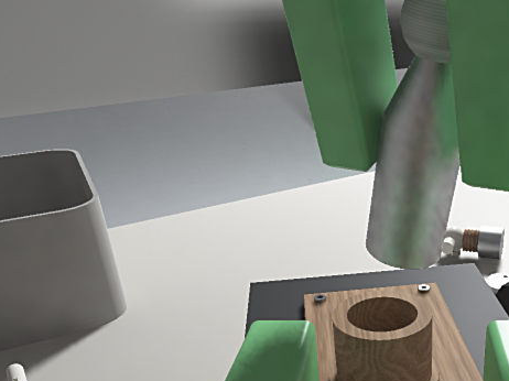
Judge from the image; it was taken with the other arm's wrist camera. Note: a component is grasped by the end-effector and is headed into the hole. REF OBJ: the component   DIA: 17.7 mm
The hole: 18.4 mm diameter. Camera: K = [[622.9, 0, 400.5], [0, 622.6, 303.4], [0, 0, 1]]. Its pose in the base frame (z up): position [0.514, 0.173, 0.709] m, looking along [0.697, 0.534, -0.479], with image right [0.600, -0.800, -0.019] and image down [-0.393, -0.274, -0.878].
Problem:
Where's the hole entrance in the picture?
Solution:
x=382, y=313
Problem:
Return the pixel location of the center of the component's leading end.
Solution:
x=403, y=250
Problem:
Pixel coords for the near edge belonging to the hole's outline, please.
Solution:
x=382, y=331
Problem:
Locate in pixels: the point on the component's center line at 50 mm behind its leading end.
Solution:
x=442, y=20
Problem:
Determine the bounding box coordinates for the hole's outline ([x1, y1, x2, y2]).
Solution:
[346, 296, 417, 331]
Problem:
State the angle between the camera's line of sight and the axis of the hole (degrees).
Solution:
61°
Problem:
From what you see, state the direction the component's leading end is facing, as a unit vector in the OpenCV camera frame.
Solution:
[-0.15, 0.82, 0.56]
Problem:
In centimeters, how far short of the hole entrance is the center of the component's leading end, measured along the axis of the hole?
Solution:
2.07 cm
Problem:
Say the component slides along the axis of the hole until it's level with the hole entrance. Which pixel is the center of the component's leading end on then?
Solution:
x=404, y=326
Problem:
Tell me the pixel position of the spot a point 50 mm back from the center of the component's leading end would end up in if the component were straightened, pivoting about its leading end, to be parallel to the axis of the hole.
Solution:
x=398, y=13
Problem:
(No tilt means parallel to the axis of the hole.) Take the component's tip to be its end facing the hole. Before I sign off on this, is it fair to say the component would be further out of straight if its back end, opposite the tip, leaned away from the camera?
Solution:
No
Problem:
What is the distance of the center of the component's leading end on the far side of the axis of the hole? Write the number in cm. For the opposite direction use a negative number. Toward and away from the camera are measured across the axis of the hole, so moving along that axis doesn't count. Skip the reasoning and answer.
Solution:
-0.70
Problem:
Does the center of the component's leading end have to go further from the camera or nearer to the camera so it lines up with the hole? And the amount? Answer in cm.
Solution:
further, 0.70 cm
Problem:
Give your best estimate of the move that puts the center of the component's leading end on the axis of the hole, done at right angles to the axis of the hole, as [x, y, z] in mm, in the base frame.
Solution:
[2.1, 8.7, 0.0]
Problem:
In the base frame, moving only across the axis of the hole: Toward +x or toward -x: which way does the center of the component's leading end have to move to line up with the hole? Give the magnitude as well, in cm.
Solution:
+x, 0.21 cm
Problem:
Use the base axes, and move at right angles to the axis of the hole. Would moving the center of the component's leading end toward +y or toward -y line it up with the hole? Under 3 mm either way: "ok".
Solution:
+y
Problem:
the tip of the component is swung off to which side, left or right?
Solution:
left
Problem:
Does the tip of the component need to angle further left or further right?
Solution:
Further right
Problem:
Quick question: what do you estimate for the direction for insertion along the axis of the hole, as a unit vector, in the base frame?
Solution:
[0.00, 0.00, -1.00]
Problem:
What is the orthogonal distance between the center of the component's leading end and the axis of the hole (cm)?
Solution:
0.89 cm
